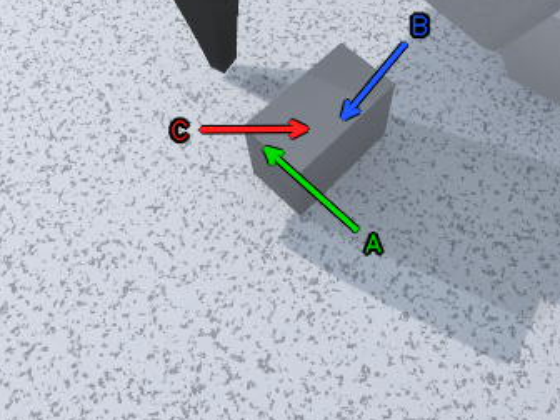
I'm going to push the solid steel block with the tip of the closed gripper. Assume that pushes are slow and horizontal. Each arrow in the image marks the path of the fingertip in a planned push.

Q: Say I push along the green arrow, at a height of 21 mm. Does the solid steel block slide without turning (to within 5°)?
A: No
